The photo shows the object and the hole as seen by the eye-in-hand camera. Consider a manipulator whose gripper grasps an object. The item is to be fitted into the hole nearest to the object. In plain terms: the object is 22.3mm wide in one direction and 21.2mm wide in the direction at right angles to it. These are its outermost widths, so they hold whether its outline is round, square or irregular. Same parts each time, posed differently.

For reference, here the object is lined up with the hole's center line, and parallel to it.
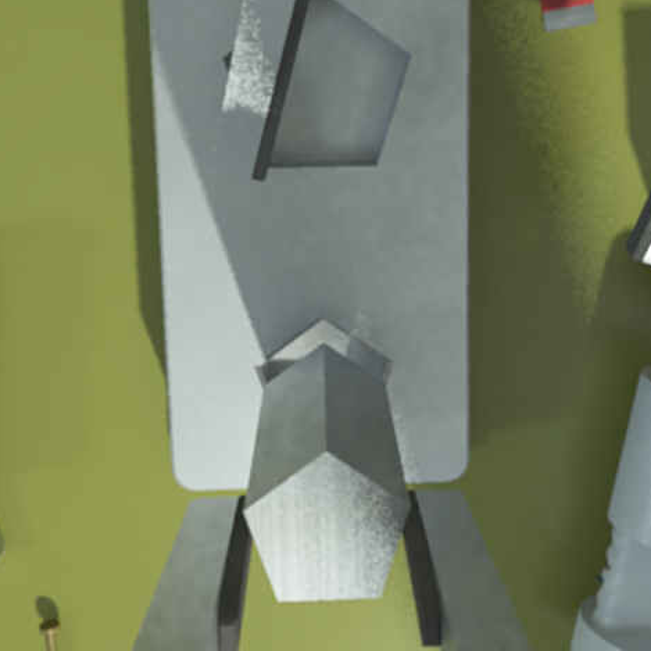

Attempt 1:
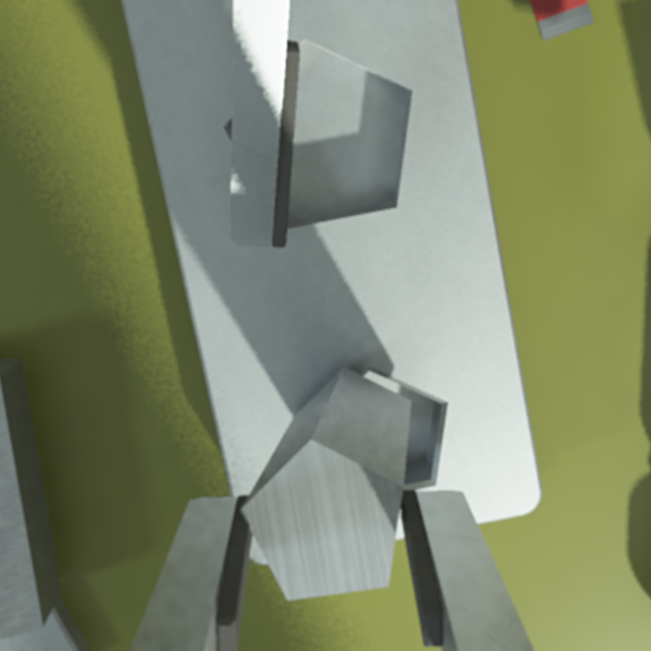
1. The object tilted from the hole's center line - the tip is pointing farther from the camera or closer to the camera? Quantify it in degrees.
6° farther

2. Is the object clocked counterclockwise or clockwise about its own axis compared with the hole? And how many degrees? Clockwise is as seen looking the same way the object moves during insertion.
1° clockwise

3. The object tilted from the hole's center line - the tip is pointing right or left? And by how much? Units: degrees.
5° right

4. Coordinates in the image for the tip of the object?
(354, 428)

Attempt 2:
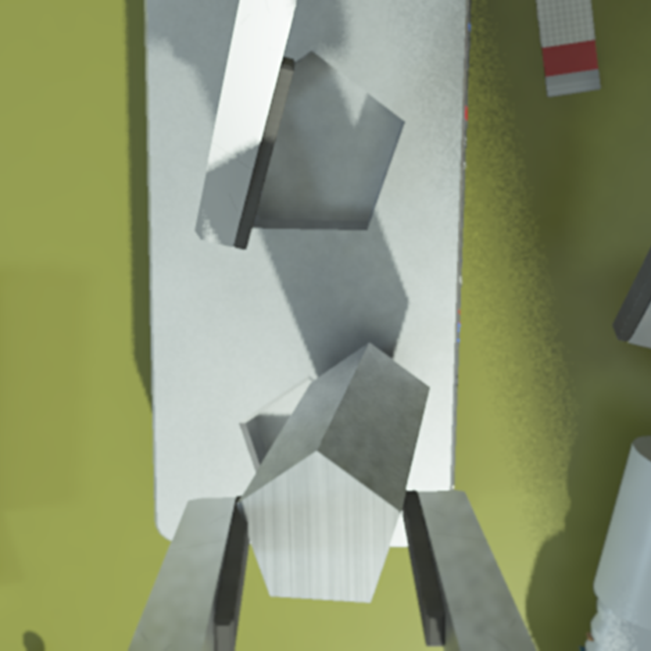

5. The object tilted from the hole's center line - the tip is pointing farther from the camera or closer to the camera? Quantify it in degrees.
1° closer

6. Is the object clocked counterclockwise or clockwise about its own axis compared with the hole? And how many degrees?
2° counterclockwise

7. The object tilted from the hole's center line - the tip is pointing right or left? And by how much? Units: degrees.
8° right

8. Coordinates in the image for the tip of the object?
(370, 404)

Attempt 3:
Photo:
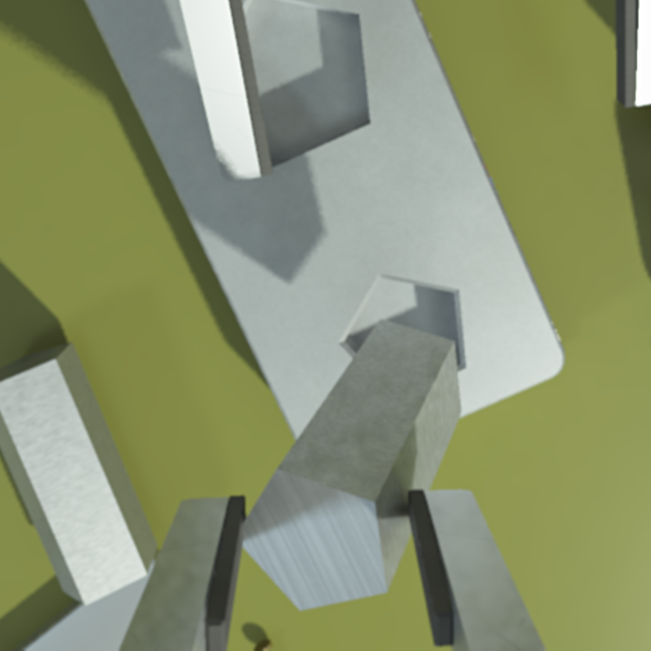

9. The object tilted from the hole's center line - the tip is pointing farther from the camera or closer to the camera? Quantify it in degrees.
5° closer

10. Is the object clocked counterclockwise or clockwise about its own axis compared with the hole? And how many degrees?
0°

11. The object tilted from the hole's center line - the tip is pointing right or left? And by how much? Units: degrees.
21° right

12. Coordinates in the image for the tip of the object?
(406, 375)

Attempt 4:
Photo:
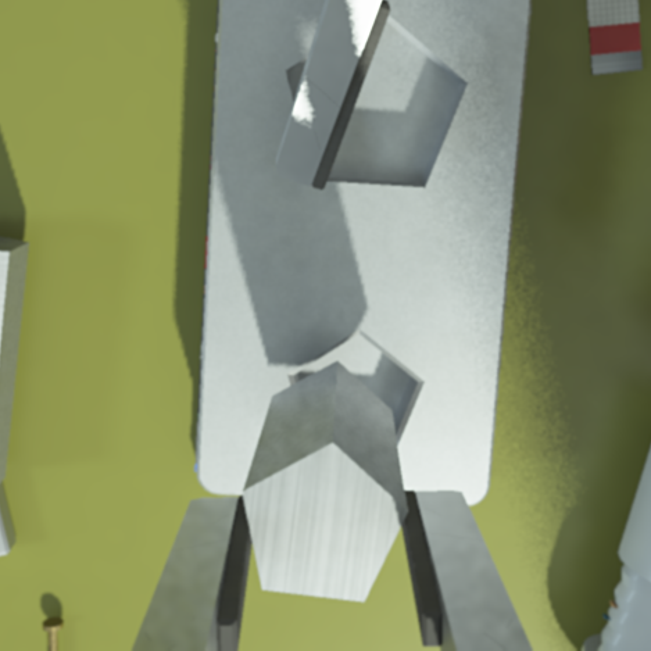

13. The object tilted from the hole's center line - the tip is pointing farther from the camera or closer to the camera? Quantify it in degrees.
3° farther

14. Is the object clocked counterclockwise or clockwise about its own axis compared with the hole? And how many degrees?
4° clockwise

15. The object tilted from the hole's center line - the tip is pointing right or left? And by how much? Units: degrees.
2° right

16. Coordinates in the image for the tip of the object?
(329, 422)
